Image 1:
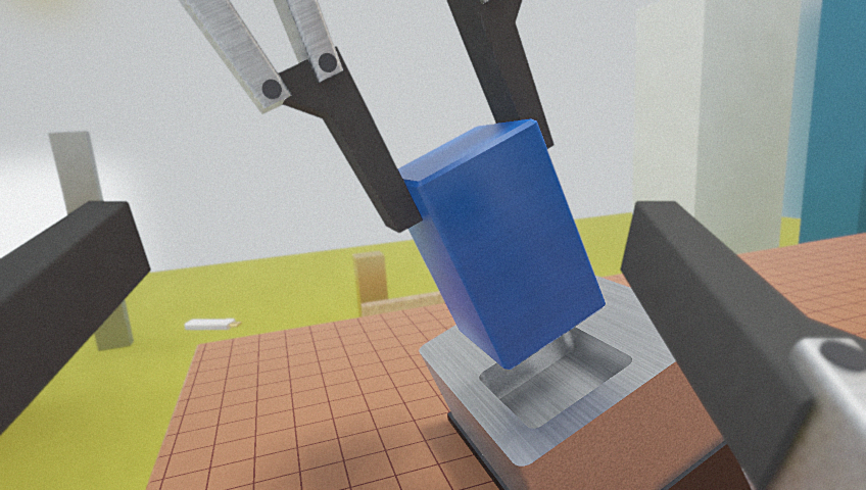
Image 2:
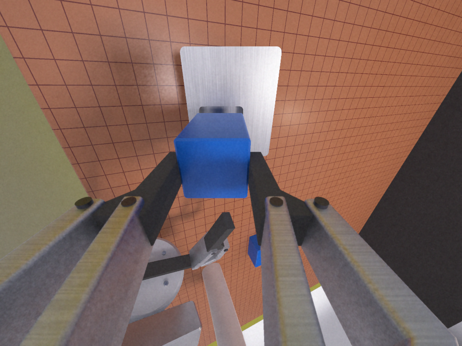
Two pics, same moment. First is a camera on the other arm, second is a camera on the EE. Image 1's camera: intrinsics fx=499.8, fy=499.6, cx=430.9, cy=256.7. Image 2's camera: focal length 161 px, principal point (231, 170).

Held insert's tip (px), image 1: (527, 320)
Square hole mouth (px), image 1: (549, 368)
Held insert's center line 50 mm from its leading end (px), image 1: (469, 189)
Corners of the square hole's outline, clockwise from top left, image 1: (476, 376), (562, 320), (637, 359), (532, 432)
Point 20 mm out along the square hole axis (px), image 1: (530, 322)
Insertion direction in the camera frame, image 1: [0.41, 0.85, 0.32]
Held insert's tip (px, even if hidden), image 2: (220, 135)
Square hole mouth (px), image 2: (221, 128)
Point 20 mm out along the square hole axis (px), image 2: (220, 134)
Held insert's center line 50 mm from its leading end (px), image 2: (215, 161)
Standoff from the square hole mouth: 21.4 mm
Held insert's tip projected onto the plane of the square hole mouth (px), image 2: (221, 128)
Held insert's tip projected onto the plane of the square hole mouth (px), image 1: (549, 369)

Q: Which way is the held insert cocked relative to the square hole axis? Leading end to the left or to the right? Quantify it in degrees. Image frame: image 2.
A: Right, 1°

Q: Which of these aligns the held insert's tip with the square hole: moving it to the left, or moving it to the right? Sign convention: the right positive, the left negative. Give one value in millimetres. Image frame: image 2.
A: 0.3
